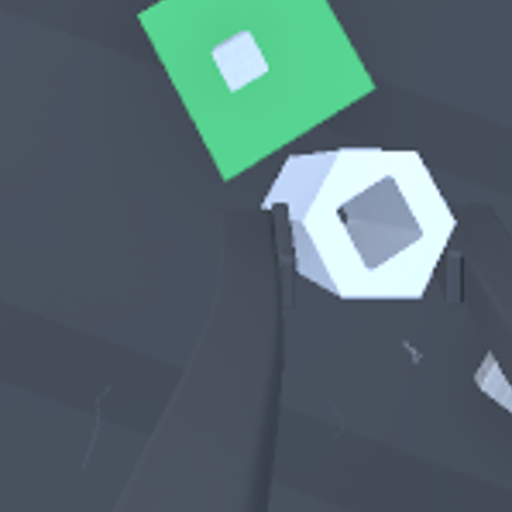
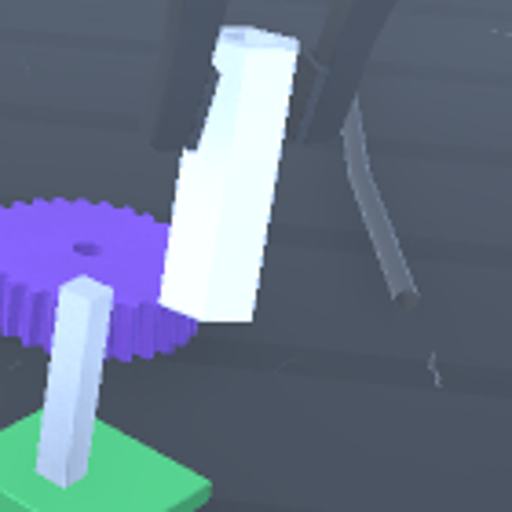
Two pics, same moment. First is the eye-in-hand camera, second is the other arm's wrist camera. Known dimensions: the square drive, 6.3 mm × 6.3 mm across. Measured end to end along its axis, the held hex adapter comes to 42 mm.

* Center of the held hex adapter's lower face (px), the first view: (316, 210)
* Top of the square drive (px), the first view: (240, 61)
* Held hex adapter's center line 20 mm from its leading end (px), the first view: (341, 215)
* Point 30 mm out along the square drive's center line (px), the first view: (245, 69)
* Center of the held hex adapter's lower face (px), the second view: (206, 305)
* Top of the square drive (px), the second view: (87, 288)
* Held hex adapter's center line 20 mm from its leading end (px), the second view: (226, 181)
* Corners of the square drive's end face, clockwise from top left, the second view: (59, 286), (83, 274), (114, 289), (90, 301)
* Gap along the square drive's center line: 0.0071 m
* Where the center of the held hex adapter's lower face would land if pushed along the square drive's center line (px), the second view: (199, 345)
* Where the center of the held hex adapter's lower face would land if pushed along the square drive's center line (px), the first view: (312, 202)

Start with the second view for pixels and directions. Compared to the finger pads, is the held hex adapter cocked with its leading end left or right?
Left

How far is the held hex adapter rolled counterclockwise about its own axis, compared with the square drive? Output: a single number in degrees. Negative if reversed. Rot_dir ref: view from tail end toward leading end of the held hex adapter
-1

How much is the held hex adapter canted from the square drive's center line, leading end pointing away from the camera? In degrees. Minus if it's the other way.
-8

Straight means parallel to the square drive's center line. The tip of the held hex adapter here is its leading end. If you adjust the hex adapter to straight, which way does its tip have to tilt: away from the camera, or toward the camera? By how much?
Away from the camera, 8 degrees

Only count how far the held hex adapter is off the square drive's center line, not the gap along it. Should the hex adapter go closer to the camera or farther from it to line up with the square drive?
Farther

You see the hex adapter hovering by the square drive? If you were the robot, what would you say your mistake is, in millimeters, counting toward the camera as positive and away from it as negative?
+12.1 mm

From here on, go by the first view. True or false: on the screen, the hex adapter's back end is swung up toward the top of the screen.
True
